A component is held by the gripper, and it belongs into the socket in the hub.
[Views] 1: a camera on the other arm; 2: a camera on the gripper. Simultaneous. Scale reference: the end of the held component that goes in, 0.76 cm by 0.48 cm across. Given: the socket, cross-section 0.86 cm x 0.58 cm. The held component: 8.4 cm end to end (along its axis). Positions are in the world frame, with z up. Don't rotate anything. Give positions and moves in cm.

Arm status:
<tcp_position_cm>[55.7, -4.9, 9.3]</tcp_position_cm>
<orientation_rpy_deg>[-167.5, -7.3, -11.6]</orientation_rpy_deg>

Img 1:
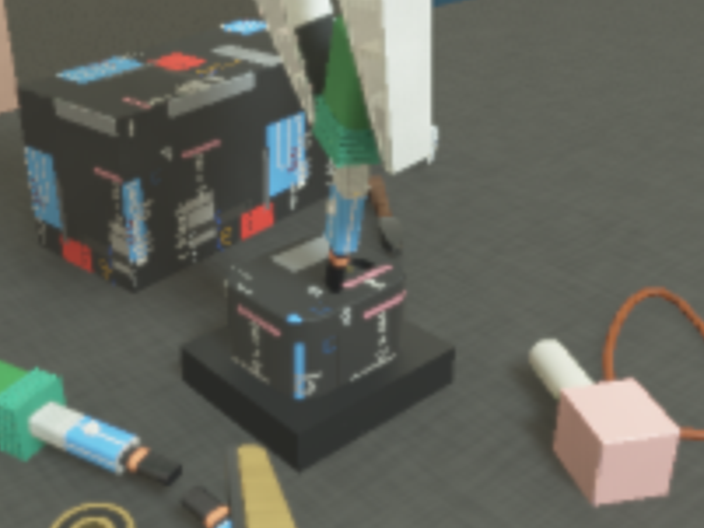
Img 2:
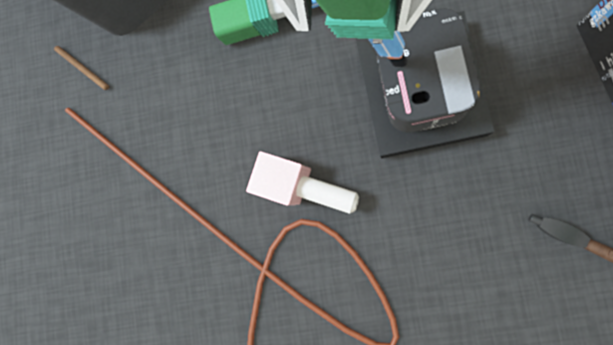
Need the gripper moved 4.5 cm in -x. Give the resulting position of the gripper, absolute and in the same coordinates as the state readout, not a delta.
[51.2, -4.9, 9.3]
